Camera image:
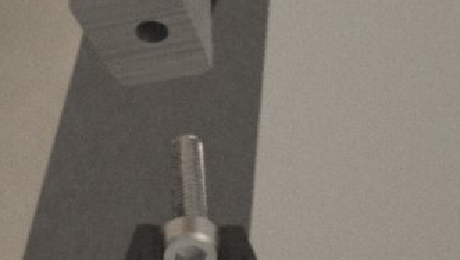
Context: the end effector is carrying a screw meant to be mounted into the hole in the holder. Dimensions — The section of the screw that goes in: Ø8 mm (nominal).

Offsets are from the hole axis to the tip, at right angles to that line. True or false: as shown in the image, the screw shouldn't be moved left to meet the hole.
False
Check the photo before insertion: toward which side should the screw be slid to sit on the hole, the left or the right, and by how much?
The left, 10.1 mm
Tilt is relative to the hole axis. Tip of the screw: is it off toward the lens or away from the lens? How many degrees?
Away from the lens, 22°
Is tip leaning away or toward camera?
away
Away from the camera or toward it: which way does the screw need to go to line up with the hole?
toward
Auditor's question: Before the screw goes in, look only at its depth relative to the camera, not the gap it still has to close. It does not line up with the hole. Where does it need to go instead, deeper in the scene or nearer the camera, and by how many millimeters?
Nearer the camera, 10.4 mm
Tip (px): (186, 146)
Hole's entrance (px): (151, 32)
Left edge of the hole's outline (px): (134, 31)
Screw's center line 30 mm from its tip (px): (189, 236)
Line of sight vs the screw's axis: 39°
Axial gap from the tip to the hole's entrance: 29.4 mm
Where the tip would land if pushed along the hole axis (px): (187, 56)
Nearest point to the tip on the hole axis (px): (146, 124)
